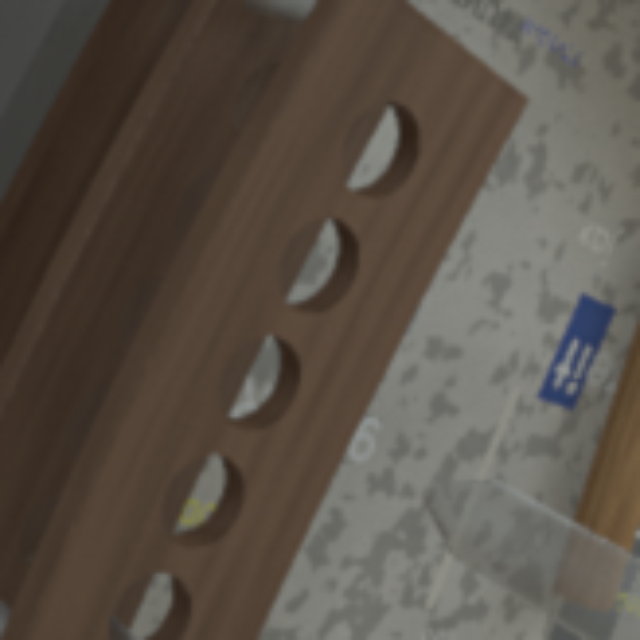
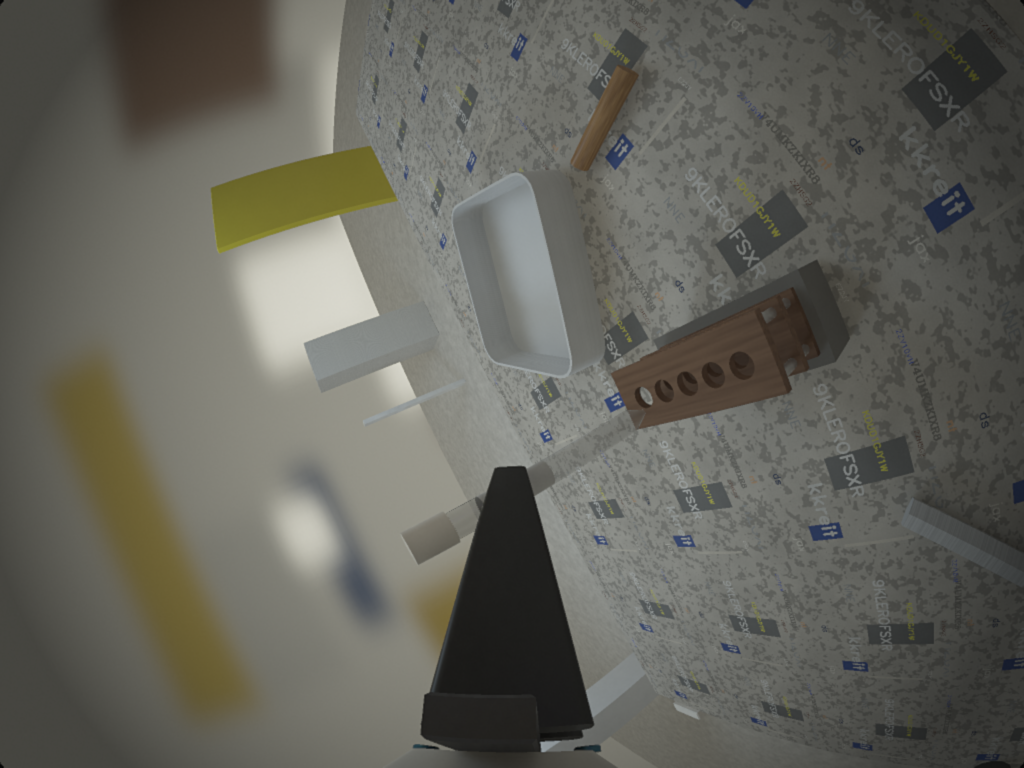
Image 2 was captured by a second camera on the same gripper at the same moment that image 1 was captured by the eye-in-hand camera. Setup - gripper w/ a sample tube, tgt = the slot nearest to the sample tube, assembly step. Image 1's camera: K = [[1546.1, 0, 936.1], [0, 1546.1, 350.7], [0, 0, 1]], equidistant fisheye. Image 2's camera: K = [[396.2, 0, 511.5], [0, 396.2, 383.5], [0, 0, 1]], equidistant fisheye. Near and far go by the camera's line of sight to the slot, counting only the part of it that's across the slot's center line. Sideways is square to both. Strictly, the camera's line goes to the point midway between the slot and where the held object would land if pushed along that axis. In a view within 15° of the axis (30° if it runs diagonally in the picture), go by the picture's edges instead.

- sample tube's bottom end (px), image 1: (430, 492)
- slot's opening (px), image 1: (260, 384)
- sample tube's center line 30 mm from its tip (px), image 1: (627, 607)
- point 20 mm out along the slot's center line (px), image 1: (355, 442)
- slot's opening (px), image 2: (687, 383)
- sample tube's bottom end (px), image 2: (643, 412)
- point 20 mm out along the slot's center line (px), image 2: (662, 400)
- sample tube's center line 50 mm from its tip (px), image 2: (550, 470)
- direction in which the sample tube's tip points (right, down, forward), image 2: [0.82, -0.37, 0.45]
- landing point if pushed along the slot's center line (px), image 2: (687, 382)
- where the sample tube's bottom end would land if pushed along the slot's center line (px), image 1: (260, 388)
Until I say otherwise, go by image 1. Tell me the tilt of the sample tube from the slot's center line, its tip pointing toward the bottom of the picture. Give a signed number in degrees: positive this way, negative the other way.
0
